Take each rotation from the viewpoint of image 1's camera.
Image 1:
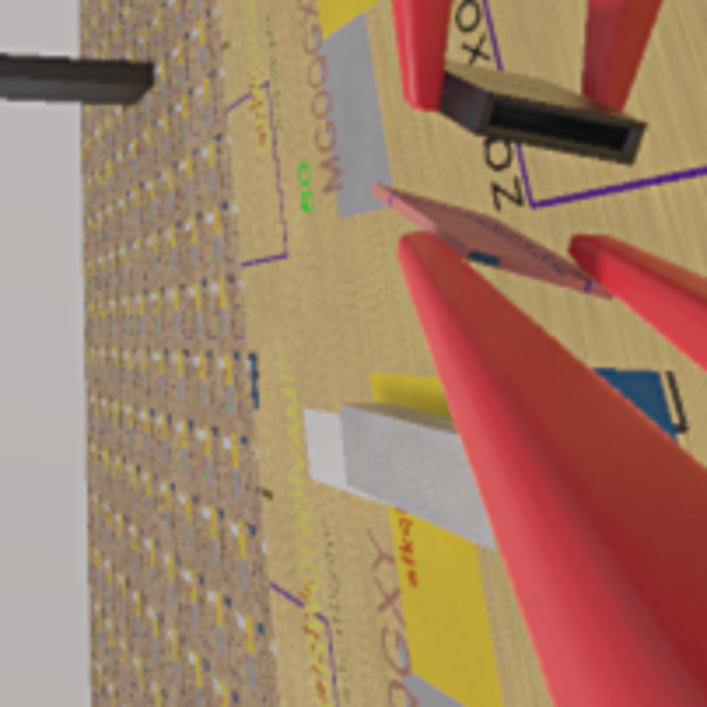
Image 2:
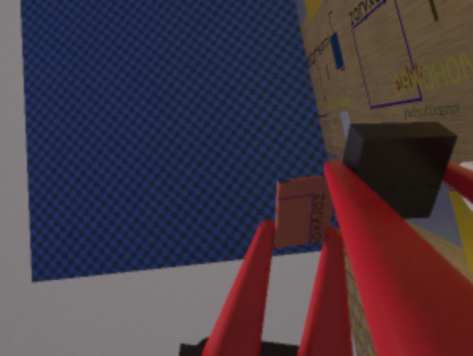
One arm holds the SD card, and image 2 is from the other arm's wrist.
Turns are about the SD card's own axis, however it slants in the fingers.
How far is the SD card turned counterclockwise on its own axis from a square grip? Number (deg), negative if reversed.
-15.9
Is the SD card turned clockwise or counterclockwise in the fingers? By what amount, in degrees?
clockwise, 15.9°
